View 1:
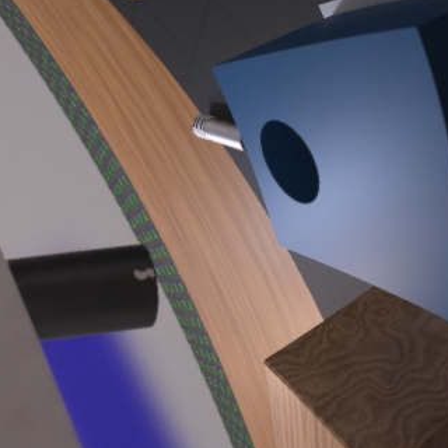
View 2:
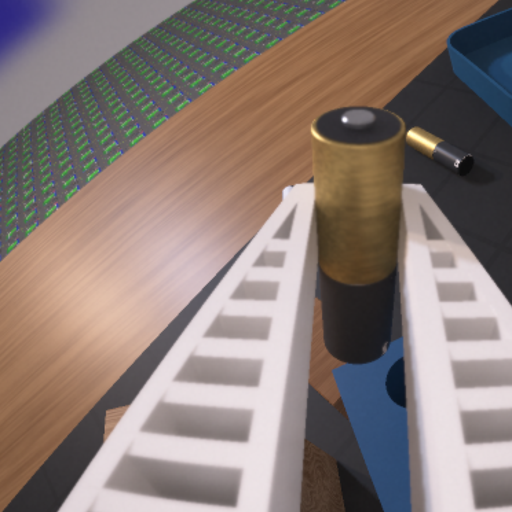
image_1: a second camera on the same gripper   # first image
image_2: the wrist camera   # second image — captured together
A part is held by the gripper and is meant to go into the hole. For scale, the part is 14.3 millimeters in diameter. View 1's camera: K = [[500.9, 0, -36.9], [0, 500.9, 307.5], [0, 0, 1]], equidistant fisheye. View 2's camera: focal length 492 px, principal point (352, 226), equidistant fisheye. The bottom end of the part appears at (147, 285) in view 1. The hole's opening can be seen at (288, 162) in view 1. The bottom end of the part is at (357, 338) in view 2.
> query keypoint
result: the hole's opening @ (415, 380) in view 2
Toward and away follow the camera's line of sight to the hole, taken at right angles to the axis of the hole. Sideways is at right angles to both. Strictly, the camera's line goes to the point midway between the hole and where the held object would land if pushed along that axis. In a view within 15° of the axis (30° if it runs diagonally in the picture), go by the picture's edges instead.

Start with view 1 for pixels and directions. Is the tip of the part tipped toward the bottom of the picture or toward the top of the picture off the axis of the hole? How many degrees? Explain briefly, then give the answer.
Tip at (147, 285)
20 mm back along its center line: (32, 299)
If it were straight, that would be at (45, 340)
The difference has a component of 42.4 px toward the top of the picture
At about 5.93 px/mm, that's 42.4 / 5.93 = 7.2 mm
Its rear end leans asin(7.2 / 20) = 21° that way, so its tip points toward the bottom of the picture
Answer: down, 21°
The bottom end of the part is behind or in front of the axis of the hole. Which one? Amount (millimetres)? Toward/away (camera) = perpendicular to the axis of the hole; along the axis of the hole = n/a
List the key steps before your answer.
View 1: tip at (147, 285), hole at (288, 162)
View 2: tip at (357, 338), hole at (415, 380)
Let g be the gap along the axis, d the offset away from view 1's camera, and s the offset downward in view 1
s ≈ 6.7 mm
In view 1 it looks 30.9 mm out along the axis: 0.85 g + 0.53 d - 0.02 s = 30.9
In view 2 it looks 13.8 mm out along the axis: 0.43 g + 0.86 d - 0.27 s = 13.8
Solving: g = 36.6 mm, d = -0.2 mm
Answer: in front, 0.2 mm
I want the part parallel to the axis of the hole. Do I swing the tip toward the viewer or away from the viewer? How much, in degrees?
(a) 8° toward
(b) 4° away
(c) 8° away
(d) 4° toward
d
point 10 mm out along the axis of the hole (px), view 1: (250, 184)
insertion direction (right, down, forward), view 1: [0.87, -0.47, -0.15]
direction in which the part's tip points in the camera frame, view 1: [0.99, -0.12, -0.11]
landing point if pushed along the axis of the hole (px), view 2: (398, 397)
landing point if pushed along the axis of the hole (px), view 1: (306, 194)
